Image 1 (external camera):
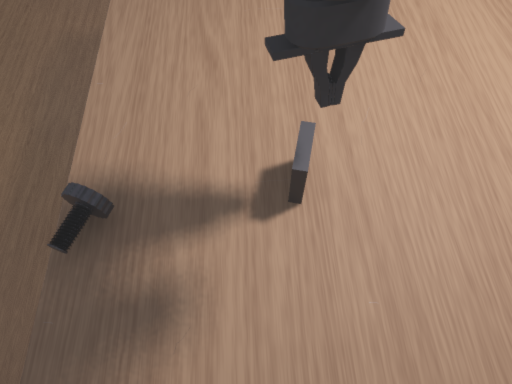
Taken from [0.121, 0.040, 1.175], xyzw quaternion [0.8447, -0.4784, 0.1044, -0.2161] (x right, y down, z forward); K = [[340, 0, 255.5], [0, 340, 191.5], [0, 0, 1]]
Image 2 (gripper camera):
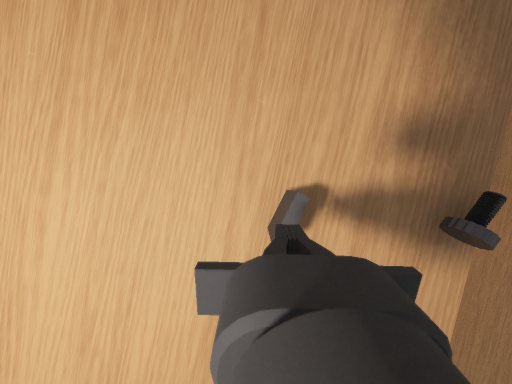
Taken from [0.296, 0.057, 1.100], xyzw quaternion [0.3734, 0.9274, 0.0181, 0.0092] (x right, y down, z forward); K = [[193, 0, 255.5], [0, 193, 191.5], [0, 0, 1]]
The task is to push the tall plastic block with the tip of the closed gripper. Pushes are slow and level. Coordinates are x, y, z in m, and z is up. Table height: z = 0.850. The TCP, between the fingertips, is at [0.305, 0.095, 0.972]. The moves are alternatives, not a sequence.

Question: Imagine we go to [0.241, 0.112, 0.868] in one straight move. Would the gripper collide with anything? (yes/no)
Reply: yes

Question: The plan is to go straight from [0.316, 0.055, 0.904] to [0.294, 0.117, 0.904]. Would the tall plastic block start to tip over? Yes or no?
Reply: Yes
